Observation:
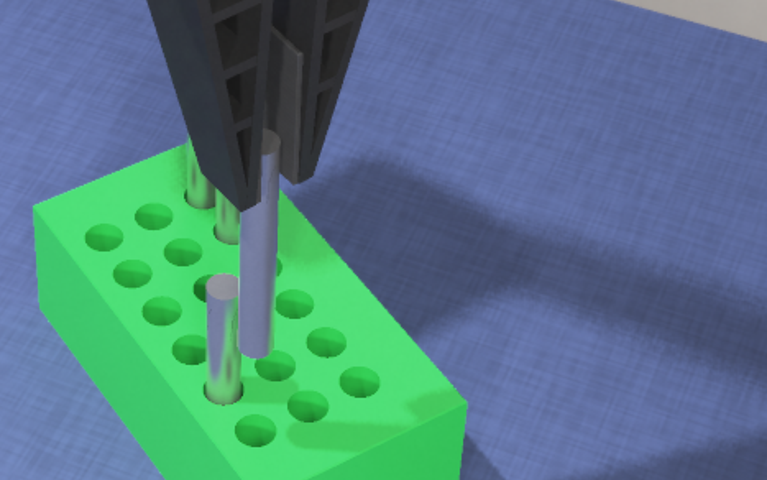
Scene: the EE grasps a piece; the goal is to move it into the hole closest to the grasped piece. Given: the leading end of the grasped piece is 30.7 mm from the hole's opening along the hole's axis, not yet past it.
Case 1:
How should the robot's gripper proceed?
It's lined up and straight, so guide it straight in.

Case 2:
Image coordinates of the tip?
(255, 345)

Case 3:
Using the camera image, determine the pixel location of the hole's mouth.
(255, 430)

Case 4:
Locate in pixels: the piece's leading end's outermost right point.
(274, 345)

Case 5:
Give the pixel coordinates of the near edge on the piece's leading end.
(255, 358)

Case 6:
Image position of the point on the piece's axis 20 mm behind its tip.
(257, 285)

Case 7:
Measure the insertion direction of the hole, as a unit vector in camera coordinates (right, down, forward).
[0.00, 0.75, 0.67]

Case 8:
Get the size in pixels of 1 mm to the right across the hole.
4.2

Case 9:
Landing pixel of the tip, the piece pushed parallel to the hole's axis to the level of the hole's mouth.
(253, 431)

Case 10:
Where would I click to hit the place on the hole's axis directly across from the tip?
(257, 344)

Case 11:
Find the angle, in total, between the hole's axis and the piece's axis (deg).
0
